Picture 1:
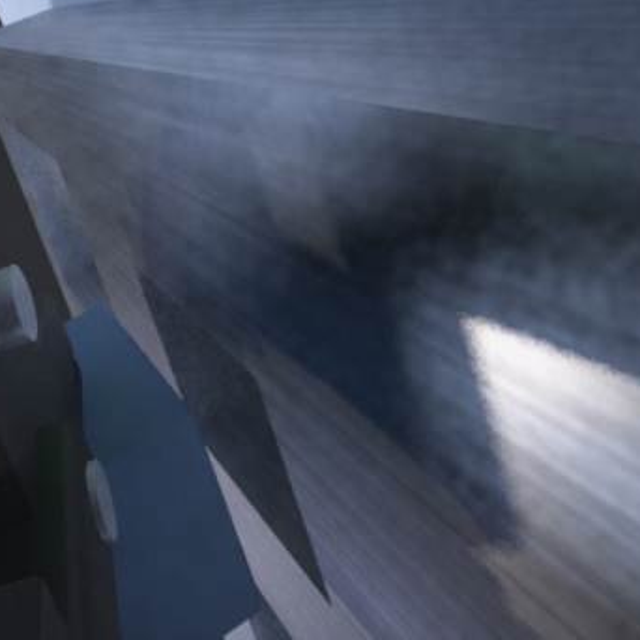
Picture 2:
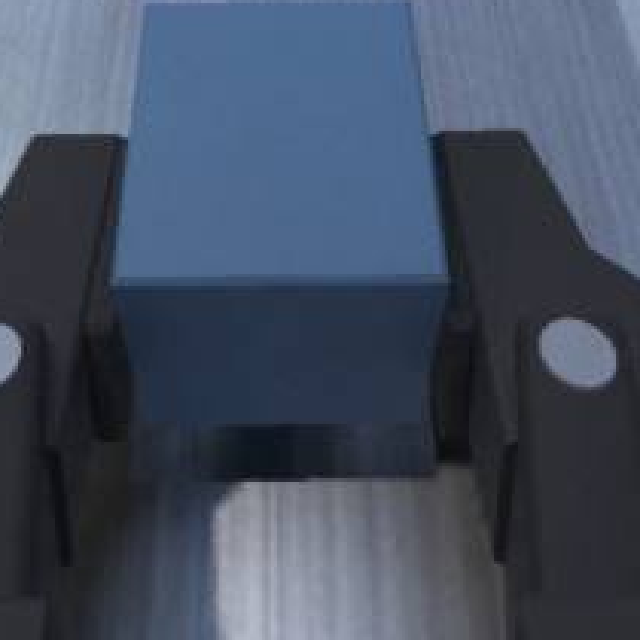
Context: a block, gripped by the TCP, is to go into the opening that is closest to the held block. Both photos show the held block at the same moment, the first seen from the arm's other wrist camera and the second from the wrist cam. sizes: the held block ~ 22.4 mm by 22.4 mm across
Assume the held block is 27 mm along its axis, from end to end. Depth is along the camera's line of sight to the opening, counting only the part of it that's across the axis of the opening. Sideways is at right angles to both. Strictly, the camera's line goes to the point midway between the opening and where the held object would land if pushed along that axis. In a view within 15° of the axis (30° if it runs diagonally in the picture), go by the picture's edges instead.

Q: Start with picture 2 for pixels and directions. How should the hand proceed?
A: It's lined up and straight, so guide it straight in.
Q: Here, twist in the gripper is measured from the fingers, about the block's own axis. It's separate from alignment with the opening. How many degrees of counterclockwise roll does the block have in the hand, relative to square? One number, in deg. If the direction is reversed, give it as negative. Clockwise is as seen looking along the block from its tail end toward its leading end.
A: 0
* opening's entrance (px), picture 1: (217, 410)
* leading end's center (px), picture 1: (174, 434)
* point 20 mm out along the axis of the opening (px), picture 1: (54, 510)
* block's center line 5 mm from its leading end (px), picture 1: (134, 458)
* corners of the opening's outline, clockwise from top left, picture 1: (132, 263), (255, 377), (333, 610), (194, 431)
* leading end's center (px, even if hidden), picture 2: (280, 282)
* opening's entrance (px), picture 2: (281, 311)
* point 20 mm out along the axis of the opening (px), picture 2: (280, 210)
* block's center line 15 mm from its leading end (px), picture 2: (279, 202)
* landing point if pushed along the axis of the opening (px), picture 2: (280, 307)
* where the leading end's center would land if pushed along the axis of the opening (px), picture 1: (216, 408)
